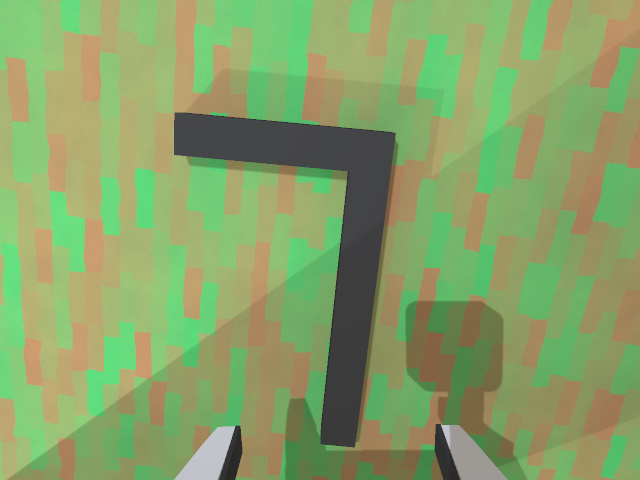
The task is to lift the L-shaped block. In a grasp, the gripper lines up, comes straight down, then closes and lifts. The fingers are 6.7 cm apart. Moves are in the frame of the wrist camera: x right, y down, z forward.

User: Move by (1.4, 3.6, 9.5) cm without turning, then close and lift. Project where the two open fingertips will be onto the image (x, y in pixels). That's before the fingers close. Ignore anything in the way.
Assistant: (295, 429) and (417, 428)

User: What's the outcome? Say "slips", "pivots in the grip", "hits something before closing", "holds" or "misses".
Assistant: holds

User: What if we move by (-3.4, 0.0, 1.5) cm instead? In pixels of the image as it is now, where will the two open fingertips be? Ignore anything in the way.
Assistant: (159, 422) and (336, 420)

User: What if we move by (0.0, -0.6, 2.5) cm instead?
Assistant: (252, 398) and (419, 396)

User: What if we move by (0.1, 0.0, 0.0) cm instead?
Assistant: (243, 438) and (436, 437)
